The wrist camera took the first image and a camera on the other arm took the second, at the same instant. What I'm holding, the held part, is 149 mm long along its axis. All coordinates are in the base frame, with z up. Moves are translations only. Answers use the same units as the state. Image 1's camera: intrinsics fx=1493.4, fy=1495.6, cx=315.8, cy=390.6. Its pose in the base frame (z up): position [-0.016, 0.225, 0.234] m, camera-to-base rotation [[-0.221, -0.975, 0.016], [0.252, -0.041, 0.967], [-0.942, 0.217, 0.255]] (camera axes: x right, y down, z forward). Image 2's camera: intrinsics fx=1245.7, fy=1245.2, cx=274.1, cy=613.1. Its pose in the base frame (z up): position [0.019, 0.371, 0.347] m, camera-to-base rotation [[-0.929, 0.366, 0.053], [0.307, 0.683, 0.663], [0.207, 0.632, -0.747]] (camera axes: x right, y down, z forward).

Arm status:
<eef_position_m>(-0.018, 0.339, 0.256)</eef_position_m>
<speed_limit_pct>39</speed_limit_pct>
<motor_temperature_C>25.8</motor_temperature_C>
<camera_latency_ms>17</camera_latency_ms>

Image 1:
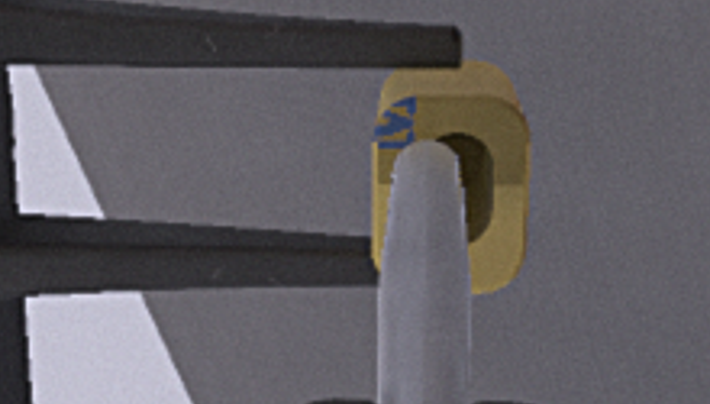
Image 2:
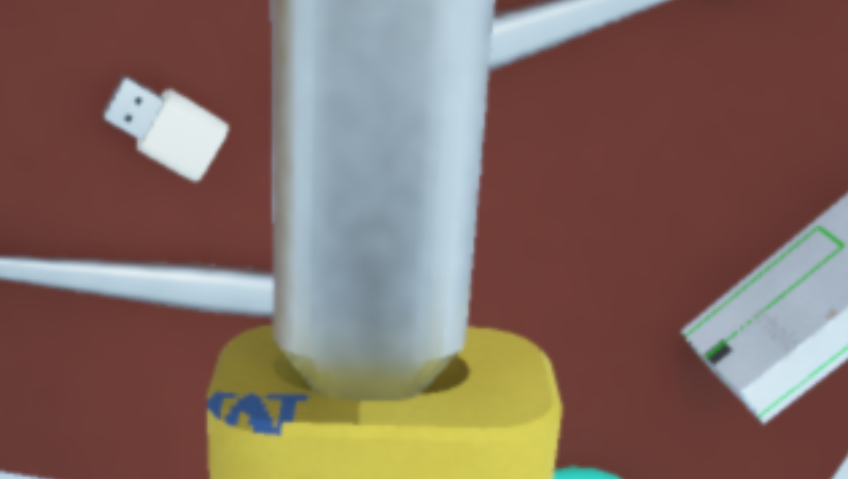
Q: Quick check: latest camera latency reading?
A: 17 ms

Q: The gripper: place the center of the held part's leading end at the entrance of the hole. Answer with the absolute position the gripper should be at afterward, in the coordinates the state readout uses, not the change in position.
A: (-0.019, 0.340, 0.252)
